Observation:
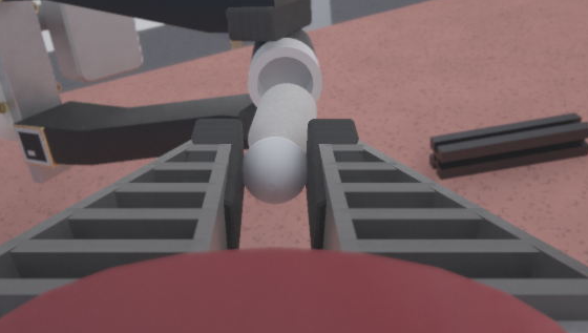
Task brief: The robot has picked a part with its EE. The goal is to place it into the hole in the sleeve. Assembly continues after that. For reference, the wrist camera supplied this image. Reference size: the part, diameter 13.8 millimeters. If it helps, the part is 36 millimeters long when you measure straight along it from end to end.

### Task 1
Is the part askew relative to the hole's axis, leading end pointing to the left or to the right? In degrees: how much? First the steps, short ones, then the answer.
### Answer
Leading end at (287, 110)
30 mm back along its center line: (274, 171)
If it were straight, that would be at (291, 170)
The difference has a component of 16.6 px to the left
At about 5.48 px/mm, that's 16.6 / 5.48 = 3.0 mm
Its tail end leans asin(3.0 / 30) = 6° that way, so its leading end points to the right
Final answer: 6° right

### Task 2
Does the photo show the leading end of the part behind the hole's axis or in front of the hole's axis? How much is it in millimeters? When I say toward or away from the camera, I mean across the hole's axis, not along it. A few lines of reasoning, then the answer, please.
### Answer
Leading end at (287, 110), hole at (285, 84)
Gap along the axis ≈ 18.9 mm
Pushed straight in, it lands at (286, 85)
Its miss has a component of 1.0 px away from the viewer
Scale that way ≈ 3.56 px/mm
Offset = 1.0 / 3.56 = 0.3 mm
Final answer: 0.3 mm behind
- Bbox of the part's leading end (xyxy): [261, 85, 314, 135]
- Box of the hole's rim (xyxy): [257, 57, 313, 110]
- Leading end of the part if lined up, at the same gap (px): (286, 109)
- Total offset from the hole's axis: 0.4 mm
